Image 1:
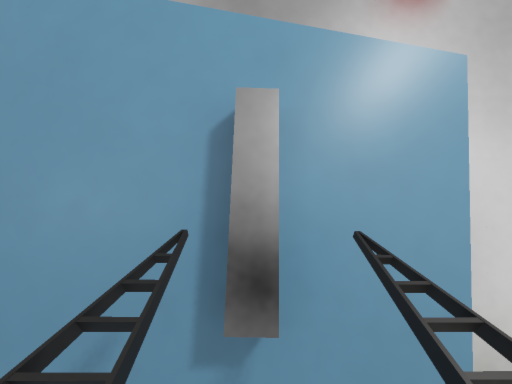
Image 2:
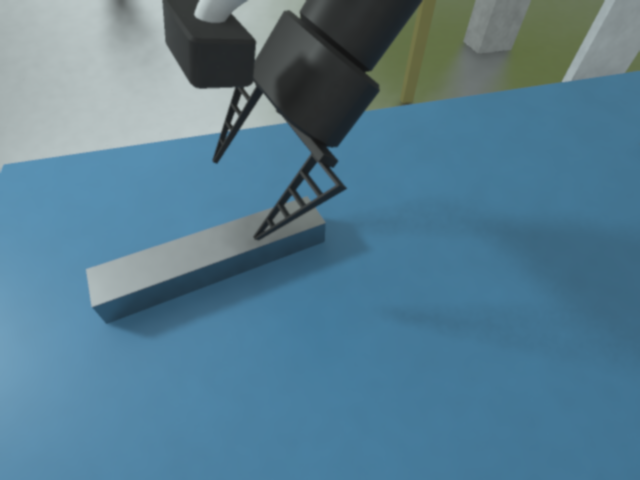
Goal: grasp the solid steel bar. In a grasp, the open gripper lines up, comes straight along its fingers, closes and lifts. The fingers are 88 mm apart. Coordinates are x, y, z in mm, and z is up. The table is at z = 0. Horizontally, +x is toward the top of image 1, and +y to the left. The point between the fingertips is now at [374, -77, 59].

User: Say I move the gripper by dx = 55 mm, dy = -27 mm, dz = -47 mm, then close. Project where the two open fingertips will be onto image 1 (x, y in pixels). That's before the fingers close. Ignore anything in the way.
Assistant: [244, 163] and [350, 164]

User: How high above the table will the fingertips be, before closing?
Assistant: 12 mm

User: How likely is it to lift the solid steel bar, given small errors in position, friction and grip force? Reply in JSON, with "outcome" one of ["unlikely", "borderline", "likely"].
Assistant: {"outcome": "unlikely"}

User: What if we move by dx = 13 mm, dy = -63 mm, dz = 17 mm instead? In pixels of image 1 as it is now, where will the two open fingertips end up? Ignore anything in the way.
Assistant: [316, 203] and [504, 206]
